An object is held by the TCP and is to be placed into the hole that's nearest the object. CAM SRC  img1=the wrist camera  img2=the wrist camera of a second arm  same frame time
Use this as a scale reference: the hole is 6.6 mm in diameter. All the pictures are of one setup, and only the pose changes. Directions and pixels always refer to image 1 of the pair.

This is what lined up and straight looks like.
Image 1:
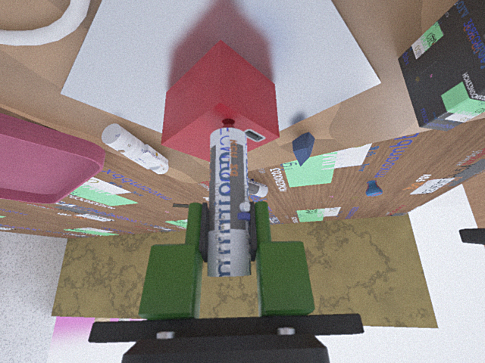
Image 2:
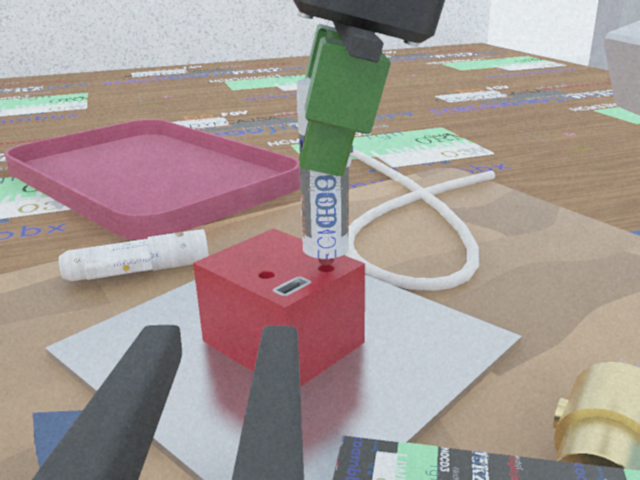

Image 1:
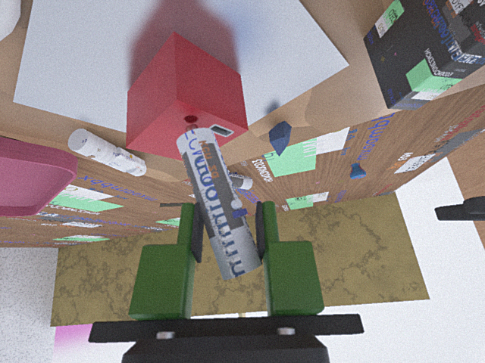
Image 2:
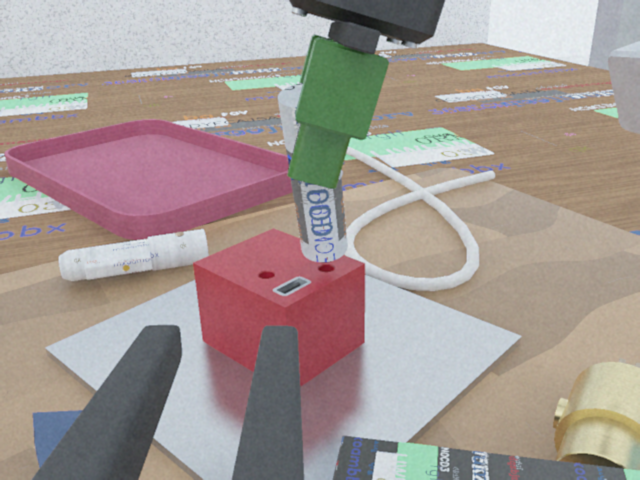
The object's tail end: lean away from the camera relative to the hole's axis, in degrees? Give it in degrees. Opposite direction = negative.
3
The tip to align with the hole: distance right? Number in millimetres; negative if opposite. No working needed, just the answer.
0.1
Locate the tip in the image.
[191, 127]
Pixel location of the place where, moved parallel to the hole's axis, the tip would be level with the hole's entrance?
[190, 119]
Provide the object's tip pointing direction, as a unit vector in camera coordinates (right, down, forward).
[-0.35, -0.92, 0.19]

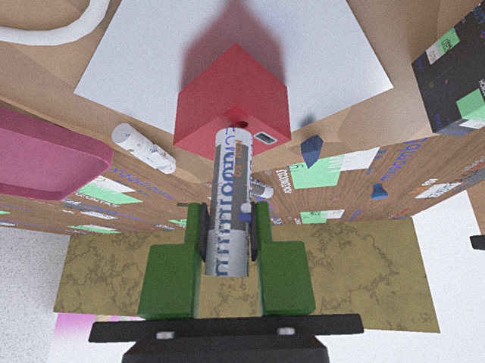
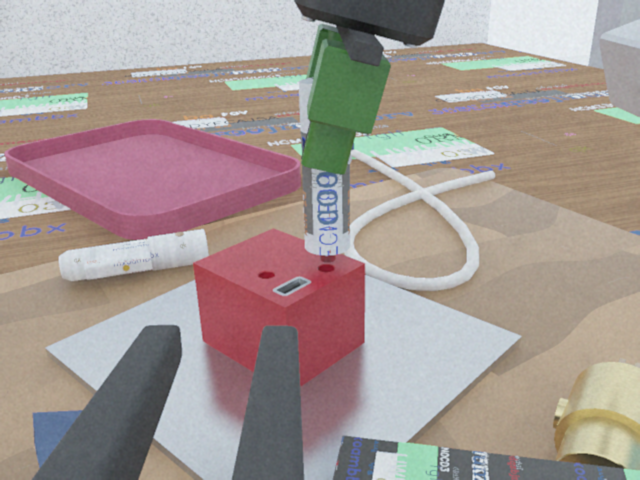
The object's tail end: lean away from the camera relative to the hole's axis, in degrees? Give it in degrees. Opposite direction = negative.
0
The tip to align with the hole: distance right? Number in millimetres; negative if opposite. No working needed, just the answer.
3.6
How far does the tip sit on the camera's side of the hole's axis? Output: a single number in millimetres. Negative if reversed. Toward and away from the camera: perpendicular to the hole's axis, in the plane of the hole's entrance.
0.8
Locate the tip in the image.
[234, 127]
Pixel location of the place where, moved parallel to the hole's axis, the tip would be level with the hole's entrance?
[234, 124]
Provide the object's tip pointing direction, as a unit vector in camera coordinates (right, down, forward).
[0.04, -0.94, 0.33]
